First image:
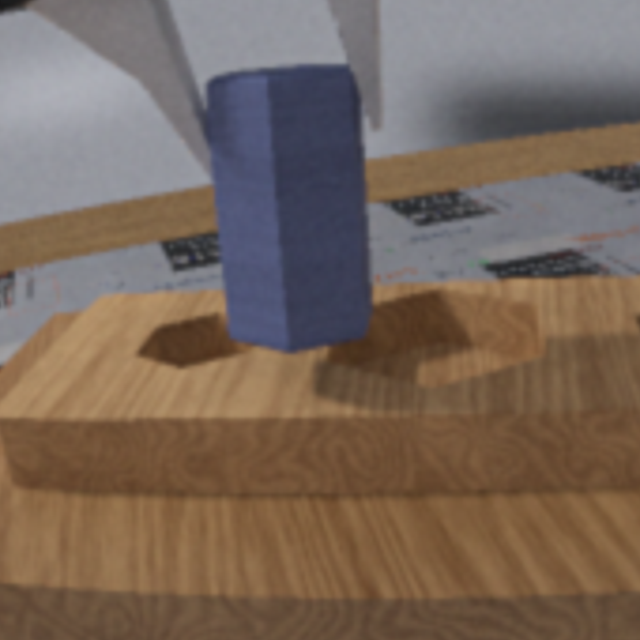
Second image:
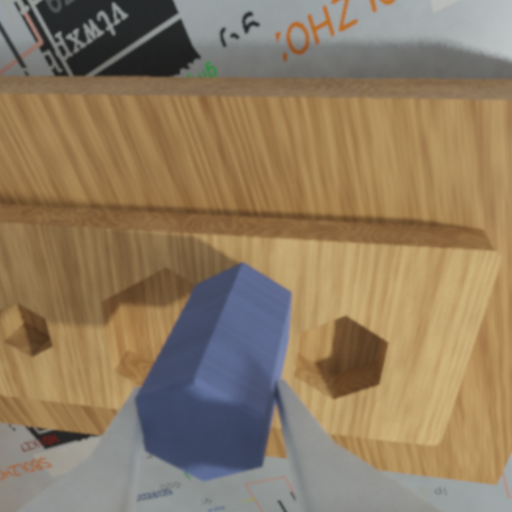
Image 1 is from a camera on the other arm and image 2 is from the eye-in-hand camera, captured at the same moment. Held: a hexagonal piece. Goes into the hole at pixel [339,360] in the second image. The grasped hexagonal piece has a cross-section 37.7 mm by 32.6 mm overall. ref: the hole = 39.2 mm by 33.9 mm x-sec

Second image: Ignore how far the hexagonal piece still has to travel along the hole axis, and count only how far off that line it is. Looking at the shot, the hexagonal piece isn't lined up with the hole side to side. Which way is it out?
Left
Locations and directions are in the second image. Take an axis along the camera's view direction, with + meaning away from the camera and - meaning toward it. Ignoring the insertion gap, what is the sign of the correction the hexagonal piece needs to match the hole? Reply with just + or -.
+
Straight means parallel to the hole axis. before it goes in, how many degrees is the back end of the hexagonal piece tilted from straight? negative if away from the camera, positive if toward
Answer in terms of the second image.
-3°
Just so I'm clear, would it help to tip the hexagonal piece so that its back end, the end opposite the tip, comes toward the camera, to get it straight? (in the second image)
Yes
